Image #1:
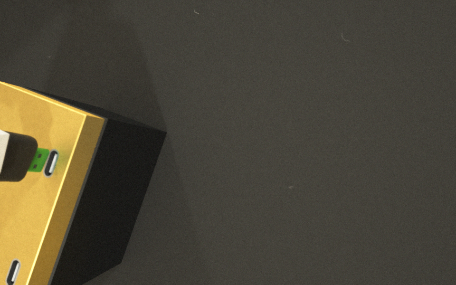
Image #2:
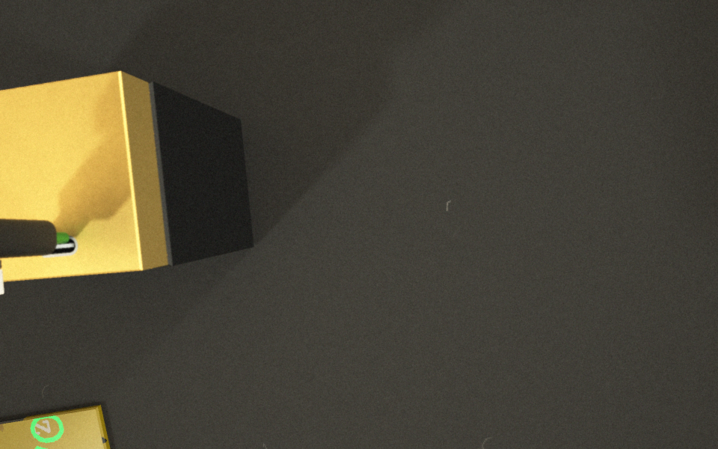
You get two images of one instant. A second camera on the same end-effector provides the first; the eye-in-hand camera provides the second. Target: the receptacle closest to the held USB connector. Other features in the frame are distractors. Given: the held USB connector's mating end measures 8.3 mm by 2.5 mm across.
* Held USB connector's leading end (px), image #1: [43, 160]
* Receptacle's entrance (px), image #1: [51, 163]
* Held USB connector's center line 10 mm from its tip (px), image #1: [15, 157]
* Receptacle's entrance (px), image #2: [57, 246]
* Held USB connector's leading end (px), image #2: [51, 238]
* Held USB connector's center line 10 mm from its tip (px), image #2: [12, 239]
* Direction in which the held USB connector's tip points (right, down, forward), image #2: [0.10, 0.02, 0.99]
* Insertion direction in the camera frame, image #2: [0.16, -0.04, 0.99]
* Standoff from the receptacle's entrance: 1.5 mm
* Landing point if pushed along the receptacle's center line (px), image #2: [57, 238]
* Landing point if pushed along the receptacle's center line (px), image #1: [47, 160]

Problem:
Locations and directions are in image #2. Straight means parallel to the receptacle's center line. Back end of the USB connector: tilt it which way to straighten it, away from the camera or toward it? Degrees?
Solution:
Away from the camera, 4.0°

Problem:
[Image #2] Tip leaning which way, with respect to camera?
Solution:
Away from the camera.

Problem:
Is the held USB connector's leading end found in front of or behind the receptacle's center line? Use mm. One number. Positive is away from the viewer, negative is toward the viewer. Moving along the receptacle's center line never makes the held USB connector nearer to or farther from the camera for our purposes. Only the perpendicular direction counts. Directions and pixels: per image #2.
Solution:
-0.3

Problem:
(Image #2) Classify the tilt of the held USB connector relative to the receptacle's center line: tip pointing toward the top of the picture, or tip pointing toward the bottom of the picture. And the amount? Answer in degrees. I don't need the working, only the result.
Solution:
3.1° down

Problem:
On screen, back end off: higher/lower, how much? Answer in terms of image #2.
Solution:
Higher, 3.1°

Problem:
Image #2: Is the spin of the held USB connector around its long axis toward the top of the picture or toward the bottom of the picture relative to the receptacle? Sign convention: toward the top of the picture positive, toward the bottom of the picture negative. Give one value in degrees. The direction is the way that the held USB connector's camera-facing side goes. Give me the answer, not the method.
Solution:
-1.8
